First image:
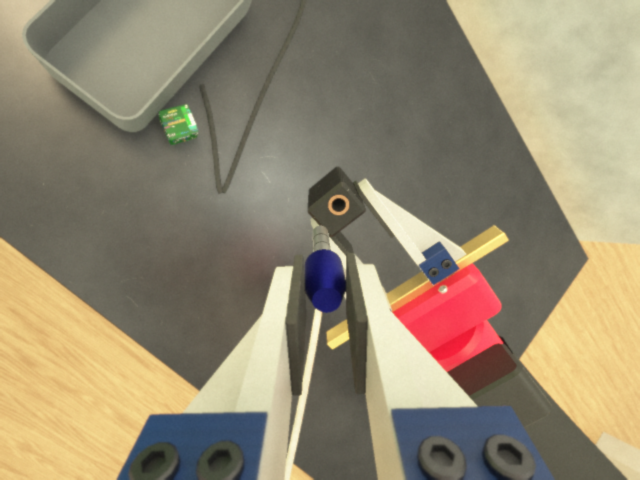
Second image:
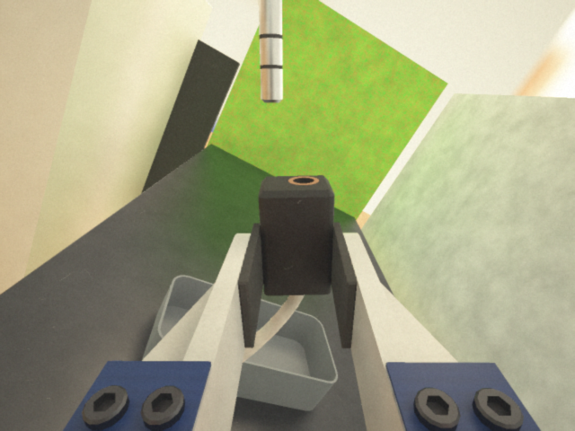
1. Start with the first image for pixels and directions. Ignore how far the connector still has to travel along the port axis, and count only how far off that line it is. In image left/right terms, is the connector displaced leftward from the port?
Yes

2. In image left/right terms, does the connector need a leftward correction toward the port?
No

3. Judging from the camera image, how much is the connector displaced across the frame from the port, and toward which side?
9.4 mm toward the left

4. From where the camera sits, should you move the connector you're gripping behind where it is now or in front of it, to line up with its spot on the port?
In front

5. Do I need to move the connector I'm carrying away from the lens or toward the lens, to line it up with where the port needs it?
I need to move it toward the lens.

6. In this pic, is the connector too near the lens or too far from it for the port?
Too far
